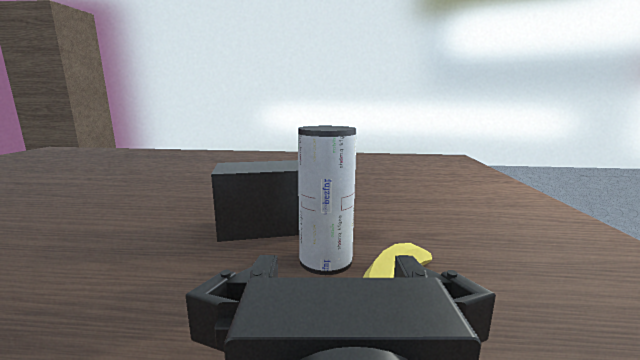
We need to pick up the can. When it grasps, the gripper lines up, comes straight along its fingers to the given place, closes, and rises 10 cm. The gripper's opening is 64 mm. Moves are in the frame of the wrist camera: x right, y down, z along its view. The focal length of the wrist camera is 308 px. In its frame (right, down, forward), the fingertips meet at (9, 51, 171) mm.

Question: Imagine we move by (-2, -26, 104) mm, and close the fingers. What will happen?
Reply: A finger catches its edge, and pushes it aside.

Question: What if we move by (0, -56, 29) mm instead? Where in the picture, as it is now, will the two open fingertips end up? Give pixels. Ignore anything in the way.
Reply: (284, 172) and (383, 172)

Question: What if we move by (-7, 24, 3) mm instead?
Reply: (265, 314) and (379, 314)

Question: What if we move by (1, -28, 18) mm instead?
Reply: (284, 217) and (388, 217)

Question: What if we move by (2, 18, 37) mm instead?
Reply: (288, 282) and (383, 282)
